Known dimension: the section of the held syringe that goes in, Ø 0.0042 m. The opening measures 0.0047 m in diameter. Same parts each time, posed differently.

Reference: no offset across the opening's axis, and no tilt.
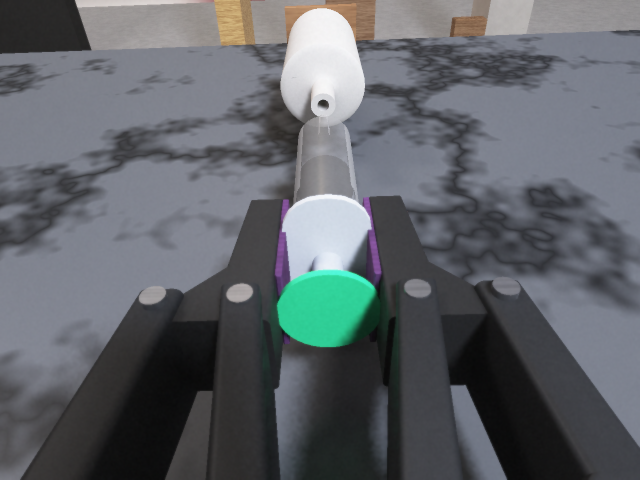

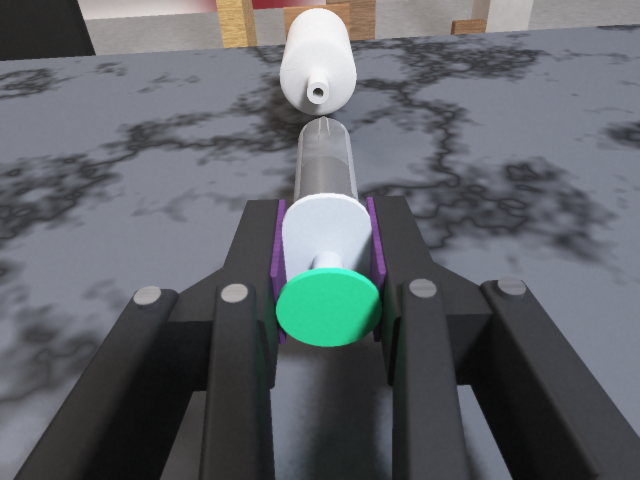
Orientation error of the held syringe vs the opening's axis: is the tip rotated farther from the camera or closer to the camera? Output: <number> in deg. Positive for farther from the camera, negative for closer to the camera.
0
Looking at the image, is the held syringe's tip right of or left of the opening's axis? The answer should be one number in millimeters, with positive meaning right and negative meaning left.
2
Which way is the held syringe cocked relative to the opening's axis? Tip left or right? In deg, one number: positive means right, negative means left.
0
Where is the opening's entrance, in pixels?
(318, 93)
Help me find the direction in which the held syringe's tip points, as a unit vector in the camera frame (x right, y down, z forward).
[0.00, -0.61, 0.80]
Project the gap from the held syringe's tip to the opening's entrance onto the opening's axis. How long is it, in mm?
34 mm

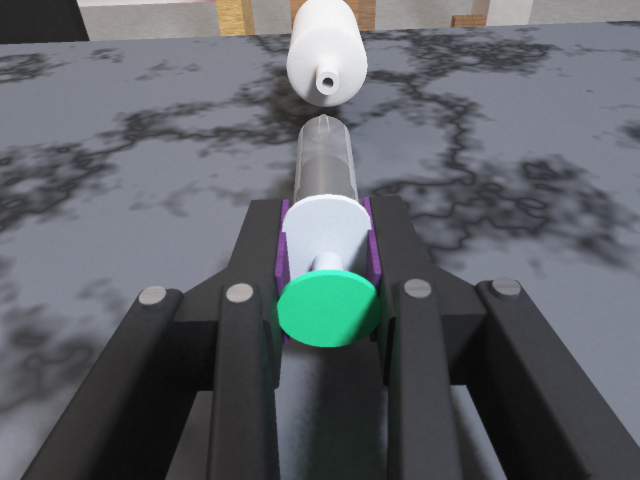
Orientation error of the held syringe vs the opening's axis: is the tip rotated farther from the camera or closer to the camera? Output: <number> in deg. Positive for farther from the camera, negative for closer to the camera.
0
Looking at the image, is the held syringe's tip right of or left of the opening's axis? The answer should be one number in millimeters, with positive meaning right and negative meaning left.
-2
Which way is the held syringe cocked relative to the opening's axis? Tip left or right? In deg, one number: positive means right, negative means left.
0
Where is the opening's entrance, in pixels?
(327, 83)
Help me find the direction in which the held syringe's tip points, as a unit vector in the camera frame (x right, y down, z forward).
[0.00, -0.62, 0.79]
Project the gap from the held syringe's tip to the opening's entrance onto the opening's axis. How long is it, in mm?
27 mm

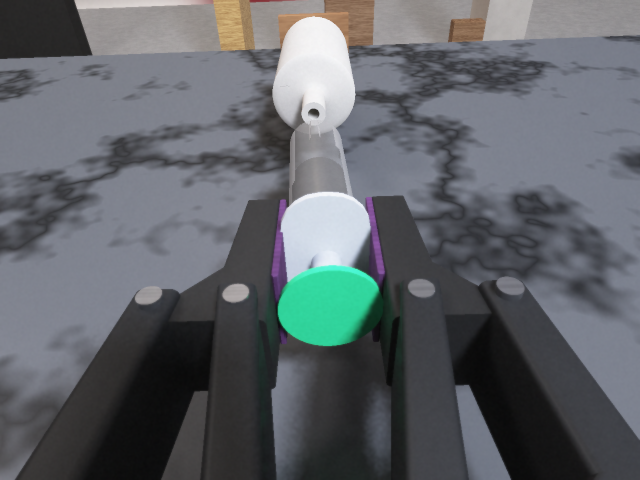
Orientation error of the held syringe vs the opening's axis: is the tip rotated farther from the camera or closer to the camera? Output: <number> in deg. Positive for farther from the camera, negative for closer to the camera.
2
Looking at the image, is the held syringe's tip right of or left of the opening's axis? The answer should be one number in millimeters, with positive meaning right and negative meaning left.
0
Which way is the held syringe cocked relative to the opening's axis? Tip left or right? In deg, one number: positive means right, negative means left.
-2
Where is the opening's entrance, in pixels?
(313, 113)
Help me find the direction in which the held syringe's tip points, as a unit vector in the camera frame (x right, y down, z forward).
[-0.05, -0.59, 0.80]
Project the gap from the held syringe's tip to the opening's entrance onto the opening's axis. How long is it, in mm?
14 mm
